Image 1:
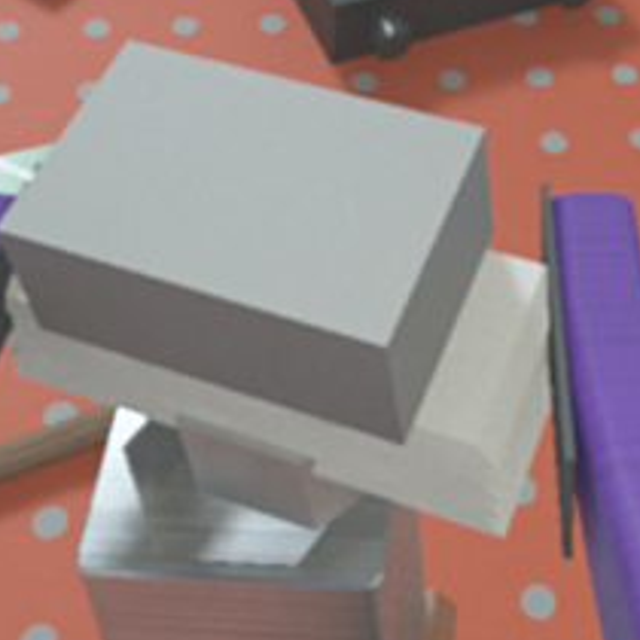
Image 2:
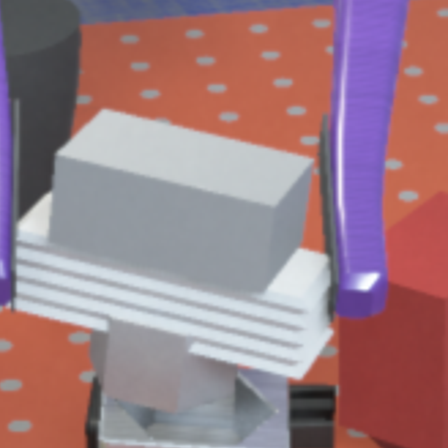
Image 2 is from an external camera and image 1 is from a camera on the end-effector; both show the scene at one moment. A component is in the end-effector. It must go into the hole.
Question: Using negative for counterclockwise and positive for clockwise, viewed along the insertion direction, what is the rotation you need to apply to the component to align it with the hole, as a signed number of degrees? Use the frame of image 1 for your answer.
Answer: -17°

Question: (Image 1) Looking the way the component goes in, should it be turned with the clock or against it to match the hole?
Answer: Against it

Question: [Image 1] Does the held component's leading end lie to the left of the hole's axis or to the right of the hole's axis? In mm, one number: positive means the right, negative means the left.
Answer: 6.0

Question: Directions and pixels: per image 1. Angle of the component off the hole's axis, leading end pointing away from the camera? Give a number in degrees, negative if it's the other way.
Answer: 3

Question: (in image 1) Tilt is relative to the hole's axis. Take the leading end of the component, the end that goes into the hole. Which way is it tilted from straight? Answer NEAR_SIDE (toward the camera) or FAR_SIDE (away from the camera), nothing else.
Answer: FAR_SIDE

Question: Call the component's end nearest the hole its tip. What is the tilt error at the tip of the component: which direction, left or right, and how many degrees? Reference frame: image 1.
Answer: Right, 3°

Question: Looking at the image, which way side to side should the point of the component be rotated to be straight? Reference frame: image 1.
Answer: Left

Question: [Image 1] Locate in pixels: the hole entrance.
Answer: x=250, y=453

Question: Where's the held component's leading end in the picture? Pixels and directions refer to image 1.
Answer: x=306, y=419

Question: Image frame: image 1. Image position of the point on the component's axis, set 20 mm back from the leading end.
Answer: x=276, y=304

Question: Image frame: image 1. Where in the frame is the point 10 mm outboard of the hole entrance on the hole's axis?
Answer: x=238, y=394

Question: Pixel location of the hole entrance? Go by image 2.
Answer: x=196, y=404

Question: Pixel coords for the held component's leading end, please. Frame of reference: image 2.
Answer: x=160, y=380

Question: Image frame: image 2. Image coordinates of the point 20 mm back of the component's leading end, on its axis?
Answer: x=174, y=265

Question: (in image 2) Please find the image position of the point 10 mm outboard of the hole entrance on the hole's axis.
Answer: x=200, y=350

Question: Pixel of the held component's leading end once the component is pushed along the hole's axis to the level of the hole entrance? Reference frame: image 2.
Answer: x=158, y=404

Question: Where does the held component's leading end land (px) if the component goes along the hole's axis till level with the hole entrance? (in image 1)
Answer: x=310, y=446

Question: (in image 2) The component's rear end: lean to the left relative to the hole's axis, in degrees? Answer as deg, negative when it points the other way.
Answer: -2
